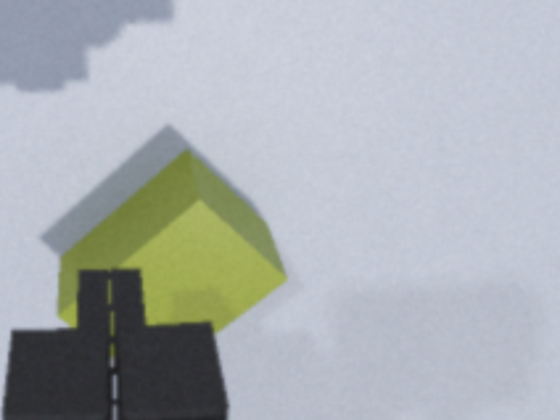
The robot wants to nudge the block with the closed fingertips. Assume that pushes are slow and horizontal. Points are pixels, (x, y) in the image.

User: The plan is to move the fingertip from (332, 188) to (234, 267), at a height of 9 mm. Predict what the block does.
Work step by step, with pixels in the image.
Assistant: In the image, it goes mostly left.
The center of mass is at (167, 268). Projected to the push's height, it's at (166, 256).
The push's line passes below the center of mass.
Pushing left, below the center of mass, turns it clockwise.
Answer: It slides, and turns clockwise by about 40° (seen from above).
